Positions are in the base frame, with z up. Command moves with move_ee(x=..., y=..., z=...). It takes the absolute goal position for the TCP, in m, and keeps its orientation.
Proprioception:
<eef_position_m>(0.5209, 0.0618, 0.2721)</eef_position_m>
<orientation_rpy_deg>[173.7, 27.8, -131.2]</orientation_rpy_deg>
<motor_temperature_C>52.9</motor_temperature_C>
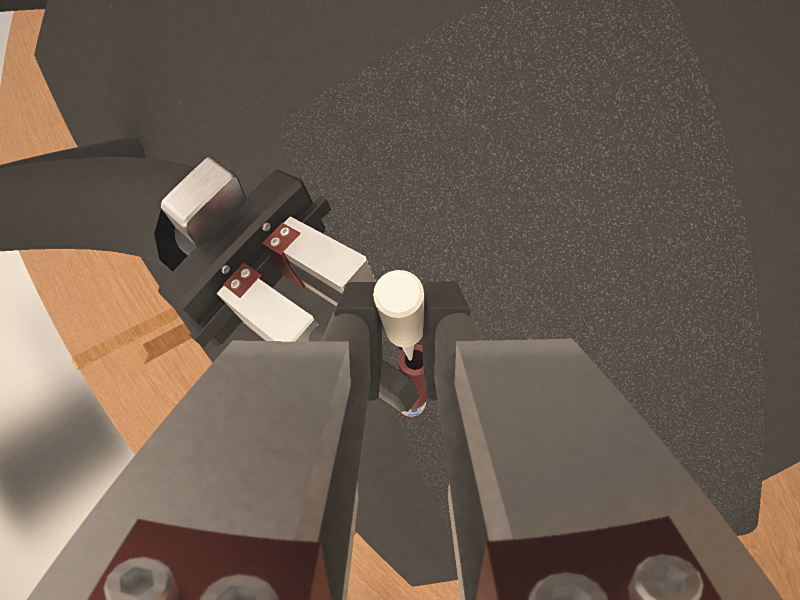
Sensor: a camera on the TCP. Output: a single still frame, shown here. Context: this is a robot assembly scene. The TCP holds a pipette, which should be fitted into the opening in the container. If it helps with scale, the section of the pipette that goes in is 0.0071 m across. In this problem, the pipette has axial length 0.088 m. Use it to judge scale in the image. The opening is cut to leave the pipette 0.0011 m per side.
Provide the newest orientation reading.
[173.7, 27.8, -131.2]
